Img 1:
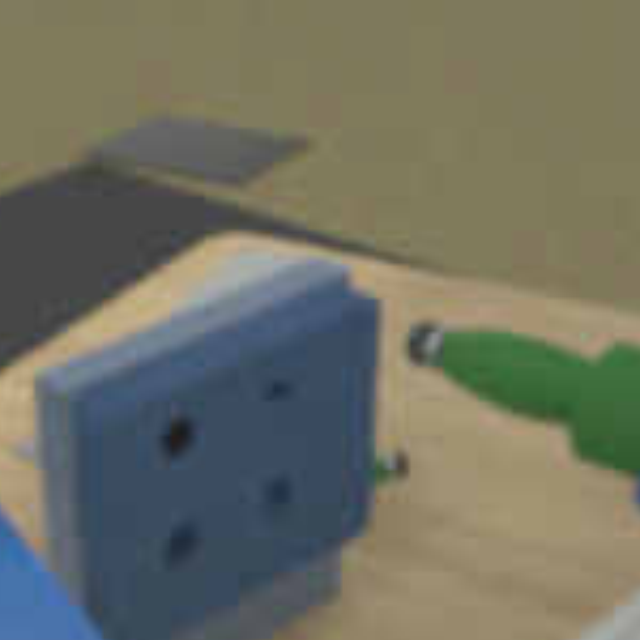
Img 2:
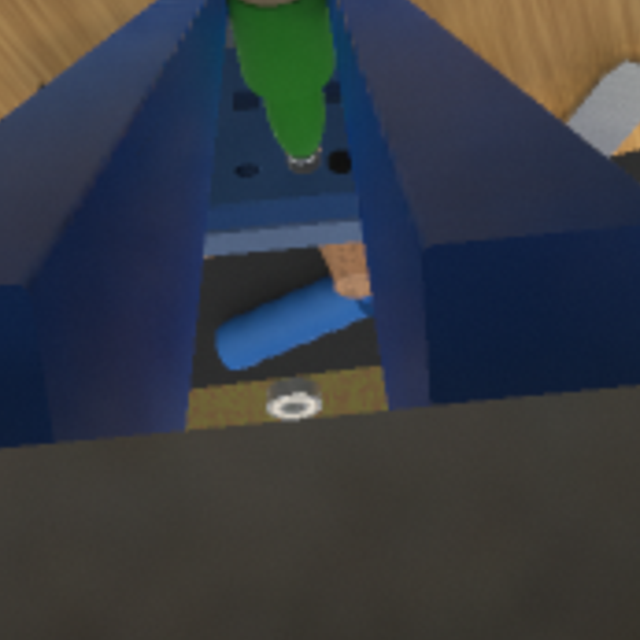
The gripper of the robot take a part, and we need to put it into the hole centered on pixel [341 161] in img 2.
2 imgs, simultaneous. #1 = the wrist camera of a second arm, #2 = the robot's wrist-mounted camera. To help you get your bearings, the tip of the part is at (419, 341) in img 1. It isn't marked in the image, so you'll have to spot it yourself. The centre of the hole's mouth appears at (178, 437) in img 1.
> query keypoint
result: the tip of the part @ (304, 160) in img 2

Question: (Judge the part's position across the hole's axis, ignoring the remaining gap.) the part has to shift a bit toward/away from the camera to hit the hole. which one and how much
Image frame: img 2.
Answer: away, 29.3 mm
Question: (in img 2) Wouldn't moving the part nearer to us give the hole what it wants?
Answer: No
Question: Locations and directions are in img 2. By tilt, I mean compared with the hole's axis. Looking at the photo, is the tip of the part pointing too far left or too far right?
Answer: It's pointing too far right.
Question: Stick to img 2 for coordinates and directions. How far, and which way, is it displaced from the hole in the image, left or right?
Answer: 7.9 mm left
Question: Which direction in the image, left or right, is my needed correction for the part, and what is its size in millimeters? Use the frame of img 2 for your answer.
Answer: Right, 7.9 mm
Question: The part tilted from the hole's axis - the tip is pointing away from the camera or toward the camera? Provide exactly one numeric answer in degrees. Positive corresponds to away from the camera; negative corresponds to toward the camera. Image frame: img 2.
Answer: 3
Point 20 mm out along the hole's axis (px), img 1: (264, 483)
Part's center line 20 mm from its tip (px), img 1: (545, 382)
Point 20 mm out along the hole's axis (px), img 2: (338, 108)
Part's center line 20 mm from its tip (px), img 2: (293, 95)
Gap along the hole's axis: 41.2 mm
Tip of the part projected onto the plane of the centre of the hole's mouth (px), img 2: (315, 276)
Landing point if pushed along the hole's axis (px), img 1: (213, 258)
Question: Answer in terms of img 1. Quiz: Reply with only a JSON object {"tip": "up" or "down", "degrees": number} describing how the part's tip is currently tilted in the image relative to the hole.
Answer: {"tip": "down", "degrees": 3}
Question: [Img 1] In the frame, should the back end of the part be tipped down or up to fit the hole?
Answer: down
